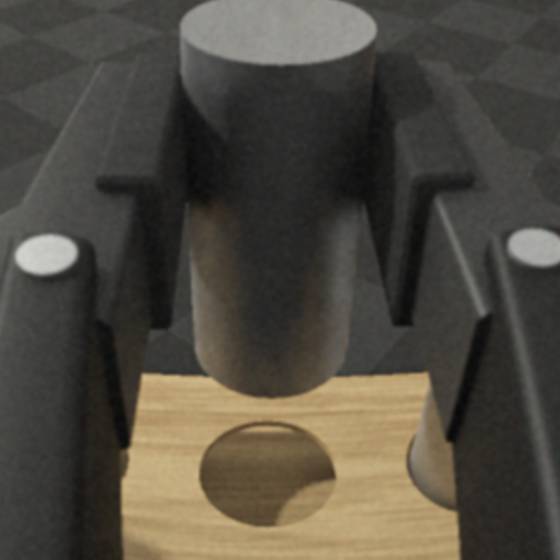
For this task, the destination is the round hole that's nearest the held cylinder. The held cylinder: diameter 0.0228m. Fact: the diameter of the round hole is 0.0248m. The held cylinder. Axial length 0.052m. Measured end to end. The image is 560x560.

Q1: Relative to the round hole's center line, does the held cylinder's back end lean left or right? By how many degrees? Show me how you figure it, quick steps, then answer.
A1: Tip at (271, 342)
50 mm back along its center line: (278, 38)
If it were straight, that would be at (277, 38)
The difference has a component of 0.3 px right
At about 8.53 px/mm, that's 0.3 / 8.53 = 0.0 mm
Its back end leans asin(0.0 / 50) = 0° that way
Answer: 0°
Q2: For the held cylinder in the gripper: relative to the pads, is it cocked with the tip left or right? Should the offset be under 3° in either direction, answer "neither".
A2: neither
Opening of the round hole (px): (267, 471)
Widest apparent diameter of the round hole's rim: 138 px
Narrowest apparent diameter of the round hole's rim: 106 px
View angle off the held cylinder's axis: 44°
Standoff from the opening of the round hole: 34.4 mm
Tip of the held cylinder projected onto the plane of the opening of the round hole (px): (267, 467)
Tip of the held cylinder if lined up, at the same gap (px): (271, 346)
